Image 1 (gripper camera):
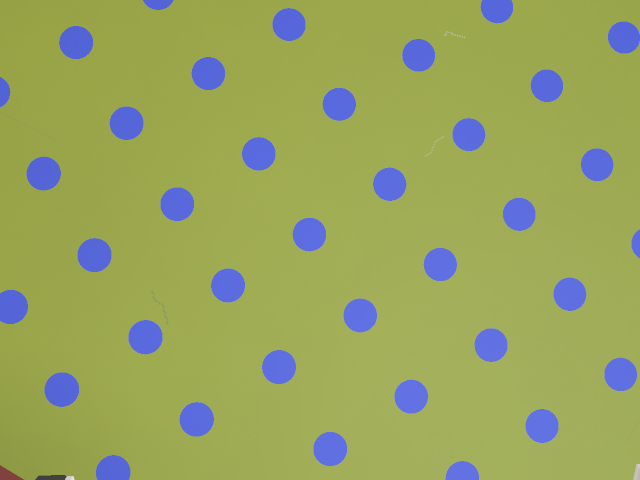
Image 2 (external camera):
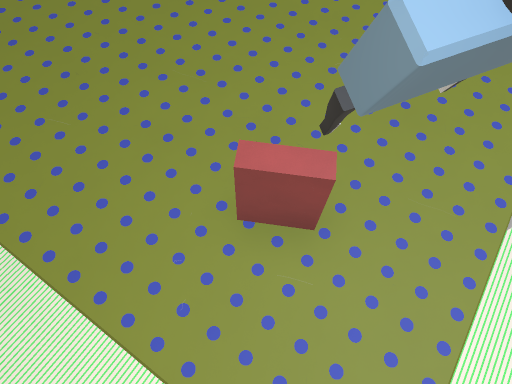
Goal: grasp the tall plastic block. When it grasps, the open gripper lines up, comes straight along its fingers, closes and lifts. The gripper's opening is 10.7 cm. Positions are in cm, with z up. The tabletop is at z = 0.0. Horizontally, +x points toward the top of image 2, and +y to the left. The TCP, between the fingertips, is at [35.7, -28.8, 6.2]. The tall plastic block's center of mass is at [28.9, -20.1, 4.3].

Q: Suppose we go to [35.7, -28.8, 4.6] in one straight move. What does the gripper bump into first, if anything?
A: Nothing
